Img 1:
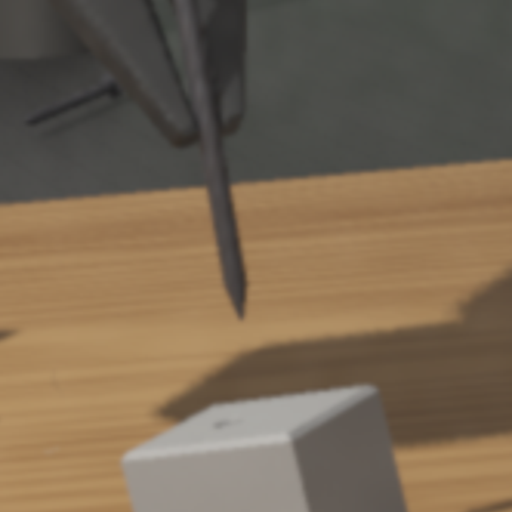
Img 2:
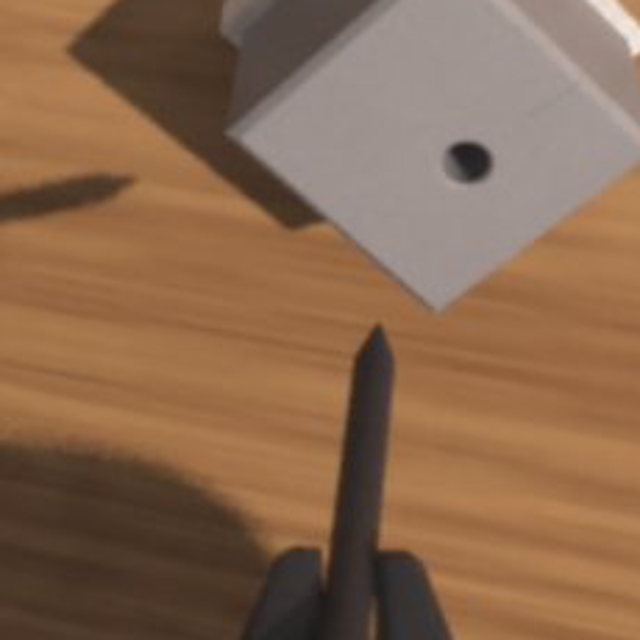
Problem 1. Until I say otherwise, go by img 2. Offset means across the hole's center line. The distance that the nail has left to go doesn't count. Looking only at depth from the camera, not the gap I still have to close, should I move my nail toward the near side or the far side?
Toward the near side.

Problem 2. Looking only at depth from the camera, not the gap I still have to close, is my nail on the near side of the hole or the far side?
It's on the far side.

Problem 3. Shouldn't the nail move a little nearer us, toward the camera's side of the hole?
Yes

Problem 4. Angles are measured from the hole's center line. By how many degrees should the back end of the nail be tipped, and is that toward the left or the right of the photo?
4°, toward the right.

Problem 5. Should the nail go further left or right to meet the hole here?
right
